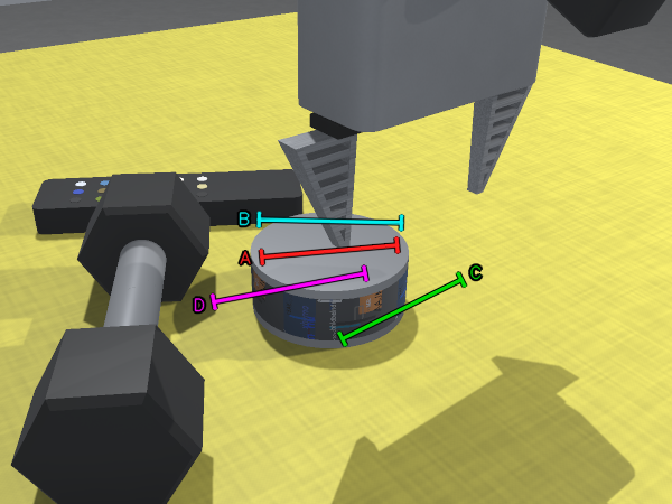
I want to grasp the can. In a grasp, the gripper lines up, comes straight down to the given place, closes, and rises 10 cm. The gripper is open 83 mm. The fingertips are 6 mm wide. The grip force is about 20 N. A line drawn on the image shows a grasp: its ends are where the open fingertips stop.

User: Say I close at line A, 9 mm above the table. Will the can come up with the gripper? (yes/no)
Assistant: no
